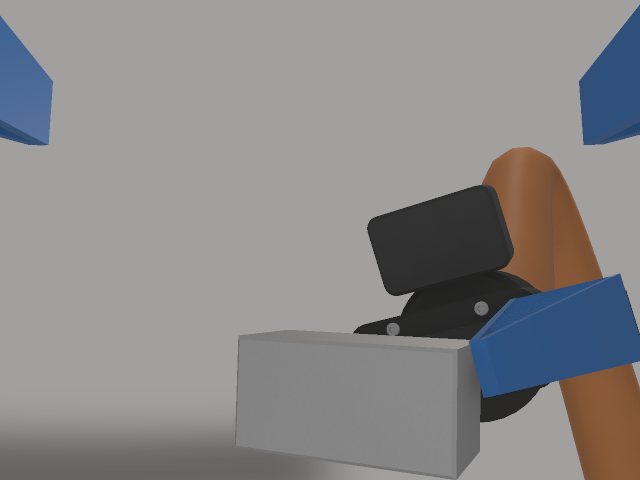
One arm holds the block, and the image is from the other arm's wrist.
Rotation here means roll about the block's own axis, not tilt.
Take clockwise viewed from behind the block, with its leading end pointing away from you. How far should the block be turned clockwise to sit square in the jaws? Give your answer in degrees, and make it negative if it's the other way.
15
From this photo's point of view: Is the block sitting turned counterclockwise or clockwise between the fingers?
clockwise
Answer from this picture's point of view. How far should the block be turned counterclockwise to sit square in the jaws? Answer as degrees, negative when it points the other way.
15
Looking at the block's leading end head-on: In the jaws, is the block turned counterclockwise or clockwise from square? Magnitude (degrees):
15° clockwise
